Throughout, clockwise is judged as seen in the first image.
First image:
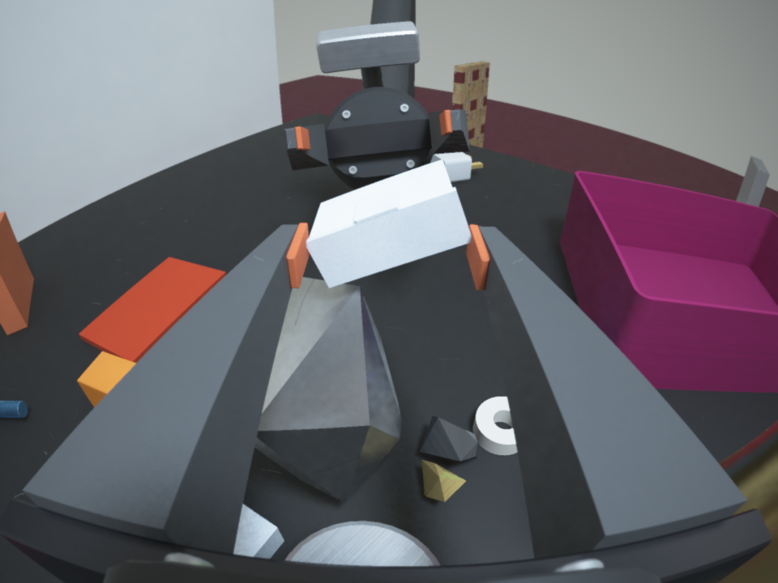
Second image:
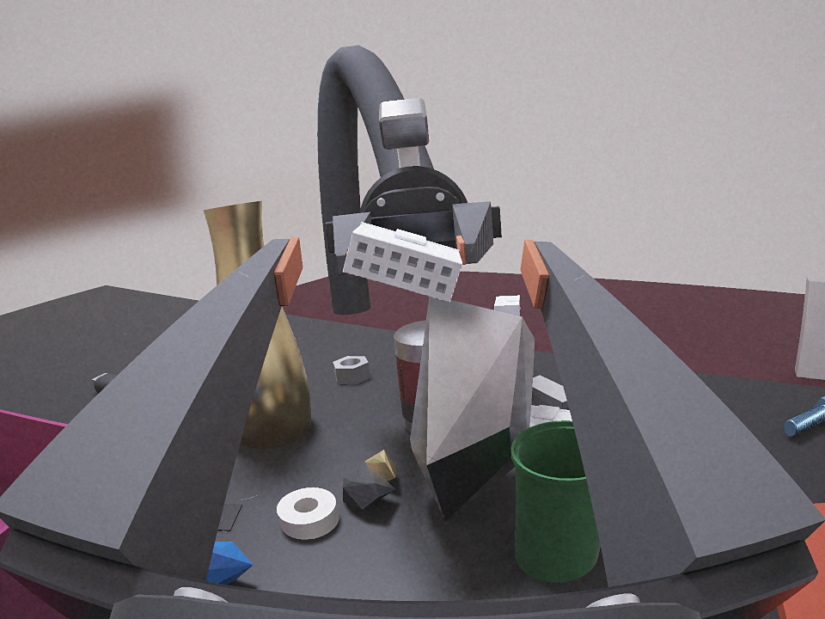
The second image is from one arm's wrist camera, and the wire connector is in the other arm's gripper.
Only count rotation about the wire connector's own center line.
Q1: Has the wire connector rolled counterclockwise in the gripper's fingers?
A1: yes
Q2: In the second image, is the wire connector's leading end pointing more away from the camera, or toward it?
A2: toward
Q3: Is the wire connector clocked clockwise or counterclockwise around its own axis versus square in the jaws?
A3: counterclockwise
